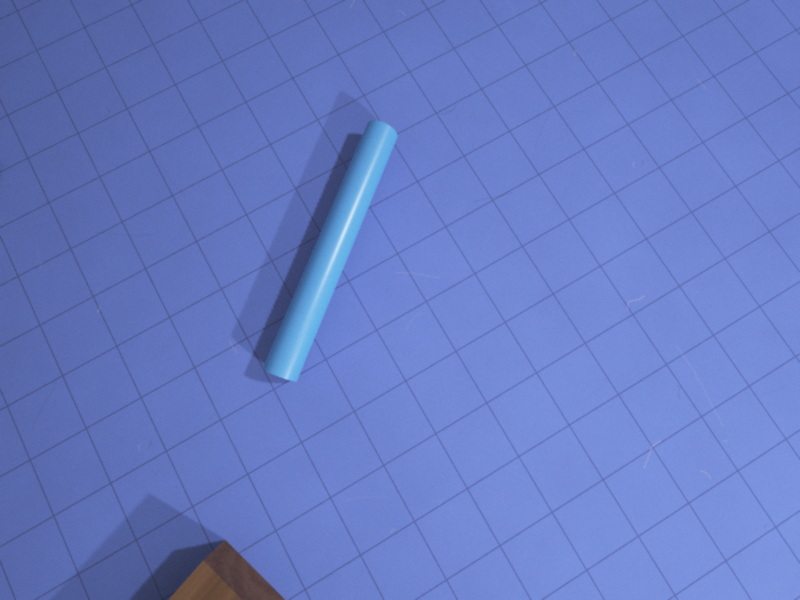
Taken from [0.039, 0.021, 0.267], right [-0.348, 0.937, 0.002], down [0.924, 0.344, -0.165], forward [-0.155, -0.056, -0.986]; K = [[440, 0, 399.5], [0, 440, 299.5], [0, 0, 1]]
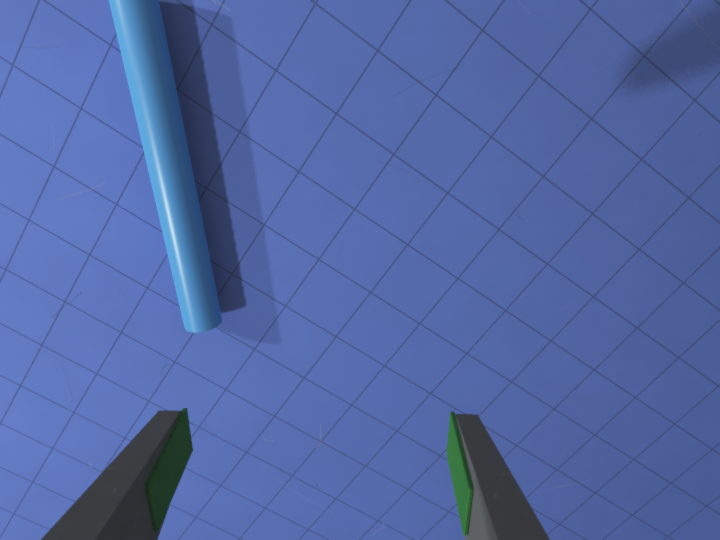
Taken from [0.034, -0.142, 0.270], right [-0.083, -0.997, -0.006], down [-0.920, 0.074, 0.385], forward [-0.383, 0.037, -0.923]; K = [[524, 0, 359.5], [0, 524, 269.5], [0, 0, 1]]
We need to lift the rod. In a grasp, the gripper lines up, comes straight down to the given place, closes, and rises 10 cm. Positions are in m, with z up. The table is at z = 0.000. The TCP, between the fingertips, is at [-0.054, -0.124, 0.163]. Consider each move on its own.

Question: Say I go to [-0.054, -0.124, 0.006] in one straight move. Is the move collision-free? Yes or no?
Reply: Yes

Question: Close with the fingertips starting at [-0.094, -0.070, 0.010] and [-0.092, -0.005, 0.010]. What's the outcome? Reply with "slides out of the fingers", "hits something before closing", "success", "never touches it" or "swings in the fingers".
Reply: success

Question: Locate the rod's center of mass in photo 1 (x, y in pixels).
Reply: [333, 247]

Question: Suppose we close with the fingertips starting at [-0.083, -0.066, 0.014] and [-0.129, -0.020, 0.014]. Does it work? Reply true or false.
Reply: false

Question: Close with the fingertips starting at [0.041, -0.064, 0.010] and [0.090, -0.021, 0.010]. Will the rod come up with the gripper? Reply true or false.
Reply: false

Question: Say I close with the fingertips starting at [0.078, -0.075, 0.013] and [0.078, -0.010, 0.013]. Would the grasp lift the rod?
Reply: No

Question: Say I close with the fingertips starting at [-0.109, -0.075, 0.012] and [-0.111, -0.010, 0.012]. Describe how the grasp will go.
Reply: The fingers miss it, and close on air.

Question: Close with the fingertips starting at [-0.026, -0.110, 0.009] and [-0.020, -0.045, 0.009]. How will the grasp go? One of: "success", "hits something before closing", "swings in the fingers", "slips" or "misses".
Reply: hits something before closing

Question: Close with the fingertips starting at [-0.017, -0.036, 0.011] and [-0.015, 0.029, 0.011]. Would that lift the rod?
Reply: No.
